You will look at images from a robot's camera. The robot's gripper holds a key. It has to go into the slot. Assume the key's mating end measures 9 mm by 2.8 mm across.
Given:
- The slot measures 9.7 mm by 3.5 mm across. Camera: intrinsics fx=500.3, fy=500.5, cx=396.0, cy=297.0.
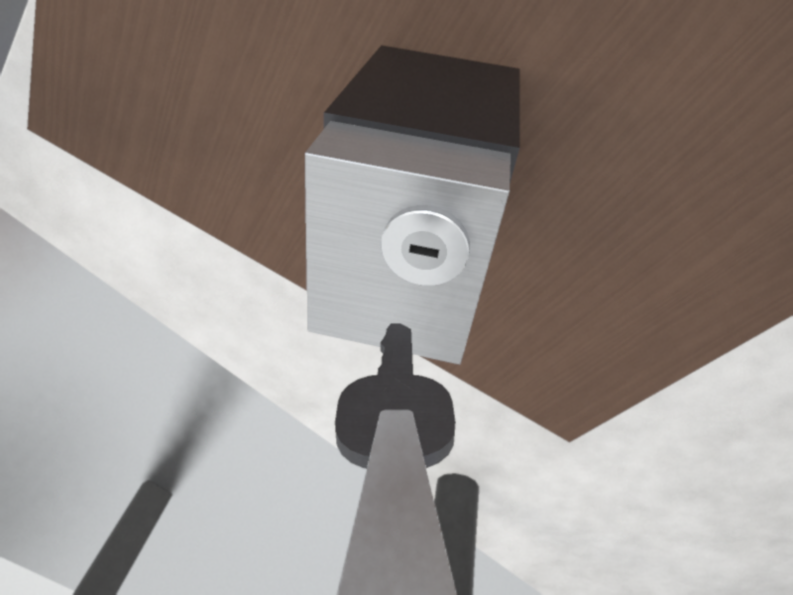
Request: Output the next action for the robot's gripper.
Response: Tilt the key's back end 8.6° to the left and 11.8° further from the camera, pivoting on its tip. Roll it 7.1° clockwise, as seen from its back end. Shift the key 2.3 mm to the right and 7.4 mm nearer to the camera. Then guide it straight in.
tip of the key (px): (395, 327)
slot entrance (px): (423, 251)
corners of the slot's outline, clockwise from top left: (409, 243), (439, 249), (437, 258), (408, 252)
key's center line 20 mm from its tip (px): (395, 370)
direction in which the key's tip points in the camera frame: [0.00, -0.50, 0.87]
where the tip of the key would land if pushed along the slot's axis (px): (412, 266)
